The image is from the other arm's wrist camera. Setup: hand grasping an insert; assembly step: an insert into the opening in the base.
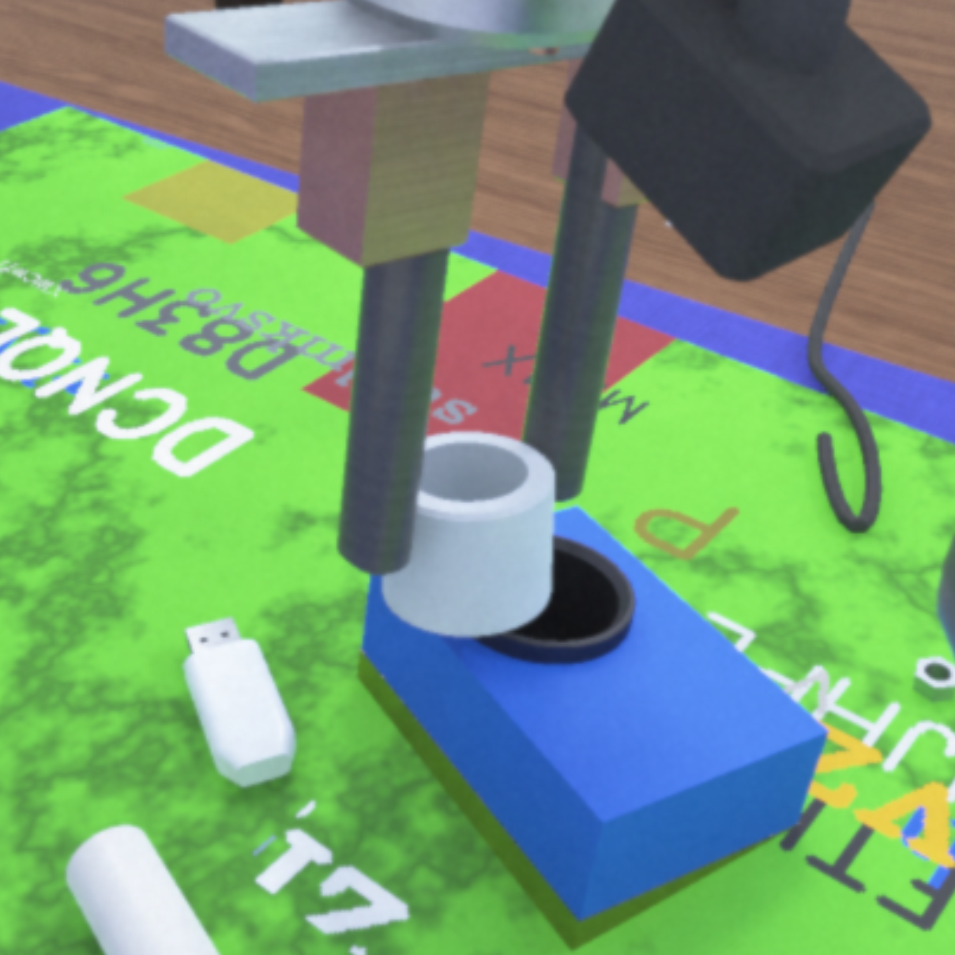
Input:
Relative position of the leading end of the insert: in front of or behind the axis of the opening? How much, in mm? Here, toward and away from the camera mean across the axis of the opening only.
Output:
18.0 mm in front
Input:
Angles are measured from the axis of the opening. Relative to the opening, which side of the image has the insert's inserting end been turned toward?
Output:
Right
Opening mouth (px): x=542, y=584
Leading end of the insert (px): x=466, y=586
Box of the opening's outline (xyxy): [463, 538, 621, 635]
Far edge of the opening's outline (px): x=548, y=540
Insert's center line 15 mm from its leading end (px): x=467, y=525
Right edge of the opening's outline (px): x=621, y=598
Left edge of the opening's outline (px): x=463, y=570
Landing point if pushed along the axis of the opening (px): x=461, y=620
